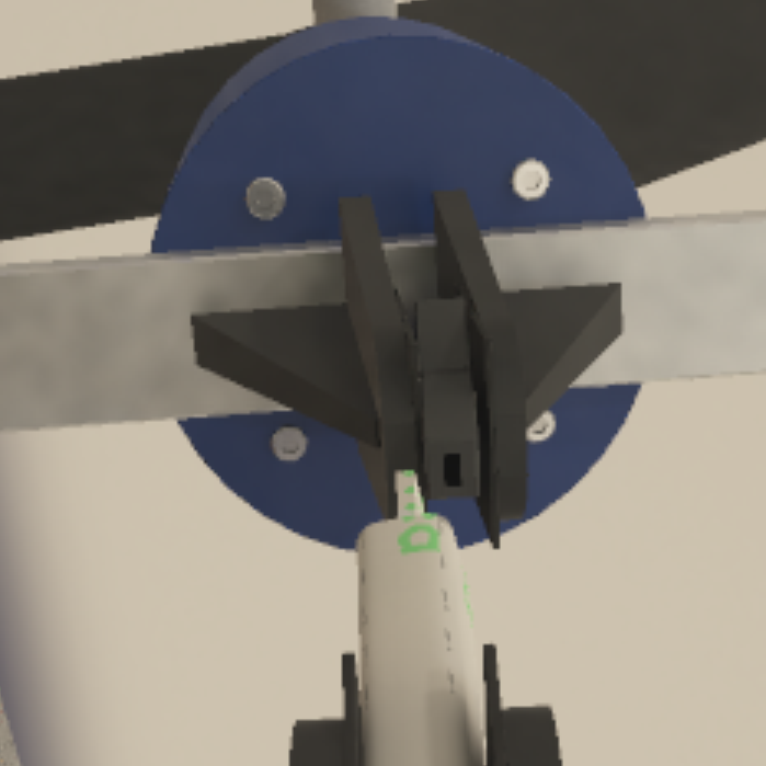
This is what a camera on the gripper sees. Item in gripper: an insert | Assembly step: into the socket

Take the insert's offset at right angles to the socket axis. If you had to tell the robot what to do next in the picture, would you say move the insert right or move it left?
I'd say move it right.
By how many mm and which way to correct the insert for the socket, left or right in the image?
4 mm right
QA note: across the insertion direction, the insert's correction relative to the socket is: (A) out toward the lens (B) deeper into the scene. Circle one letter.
B
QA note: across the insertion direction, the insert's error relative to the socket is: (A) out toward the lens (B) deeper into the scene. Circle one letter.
A
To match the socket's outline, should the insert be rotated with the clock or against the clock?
with
